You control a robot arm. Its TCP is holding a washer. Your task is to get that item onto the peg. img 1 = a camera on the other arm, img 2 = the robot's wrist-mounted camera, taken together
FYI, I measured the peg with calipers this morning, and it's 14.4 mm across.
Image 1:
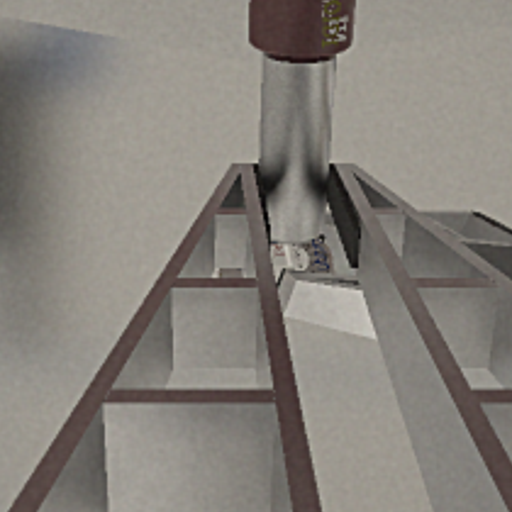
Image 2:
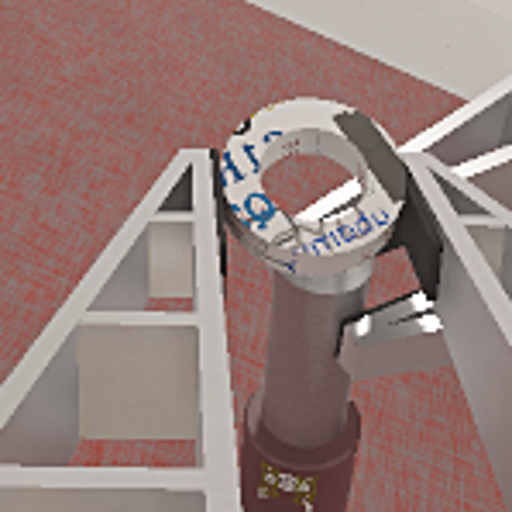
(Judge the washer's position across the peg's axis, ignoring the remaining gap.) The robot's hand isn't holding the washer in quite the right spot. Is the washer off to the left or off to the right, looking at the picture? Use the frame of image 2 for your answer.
It's off to the left.

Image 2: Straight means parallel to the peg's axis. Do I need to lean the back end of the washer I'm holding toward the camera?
No.

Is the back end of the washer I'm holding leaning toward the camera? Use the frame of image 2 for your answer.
Yes.

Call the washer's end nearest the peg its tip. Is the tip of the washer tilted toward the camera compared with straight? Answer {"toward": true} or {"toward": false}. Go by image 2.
{"toward": false}

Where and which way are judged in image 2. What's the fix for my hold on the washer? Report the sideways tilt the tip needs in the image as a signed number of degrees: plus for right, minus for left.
3°

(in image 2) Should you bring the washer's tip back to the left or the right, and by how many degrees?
The right, 3°

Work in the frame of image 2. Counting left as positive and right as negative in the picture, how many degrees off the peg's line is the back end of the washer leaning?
-3°

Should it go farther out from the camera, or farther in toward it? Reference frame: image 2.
Farther in toward the camera, 1.2 mm.

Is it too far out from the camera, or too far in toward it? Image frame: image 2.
Too far out from the camera, 1.2 mm.
